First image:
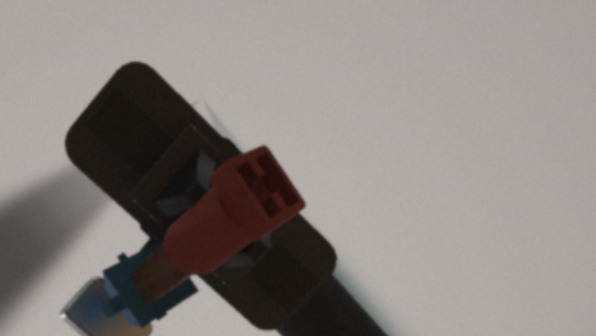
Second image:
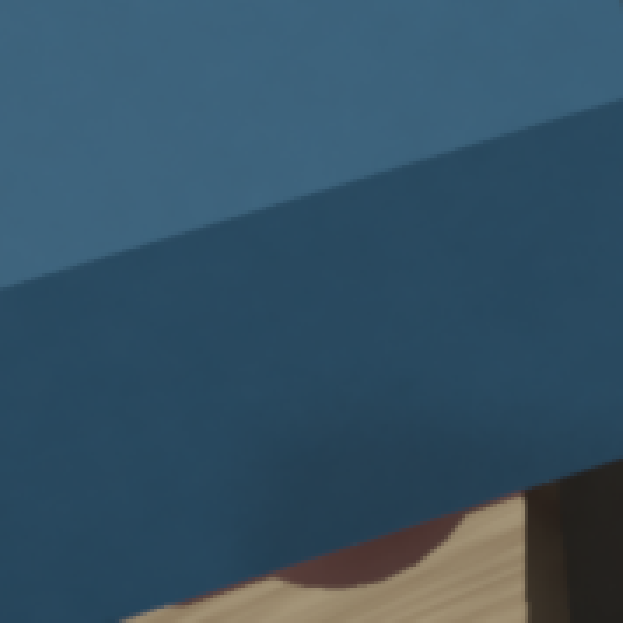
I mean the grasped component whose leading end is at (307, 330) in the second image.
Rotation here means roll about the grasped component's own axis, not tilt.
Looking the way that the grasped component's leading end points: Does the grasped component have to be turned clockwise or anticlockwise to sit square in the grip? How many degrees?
Clockwise, 19.0 deg

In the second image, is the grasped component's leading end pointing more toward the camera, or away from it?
Away

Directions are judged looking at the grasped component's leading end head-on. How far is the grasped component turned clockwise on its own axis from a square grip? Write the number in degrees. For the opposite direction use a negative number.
19.0
